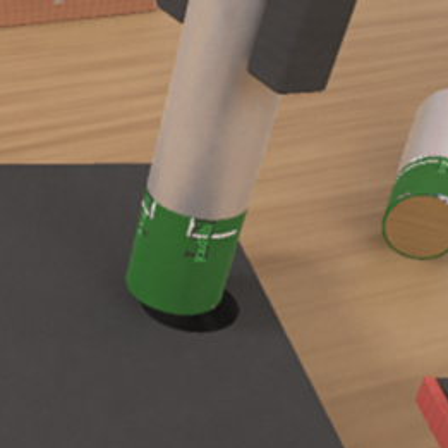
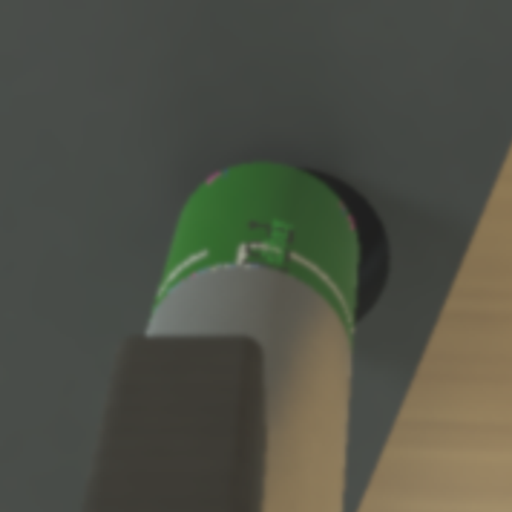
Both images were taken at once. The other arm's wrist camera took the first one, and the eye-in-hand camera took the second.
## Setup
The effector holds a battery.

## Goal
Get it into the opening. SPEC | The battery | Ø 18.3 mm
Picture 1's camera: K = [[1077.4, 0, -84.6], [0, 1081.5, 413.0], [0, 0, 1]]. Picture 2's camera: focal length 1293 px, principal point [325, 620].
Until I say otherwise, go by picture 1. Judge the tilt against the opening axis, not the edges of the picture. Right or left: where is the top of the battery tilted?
right

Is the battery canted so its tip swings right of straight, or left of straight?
Left

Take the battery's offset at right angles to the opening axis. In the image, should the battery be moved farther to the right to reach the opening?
Yes

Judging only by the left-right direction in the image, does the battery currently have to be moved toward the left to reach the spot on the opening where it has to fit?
No
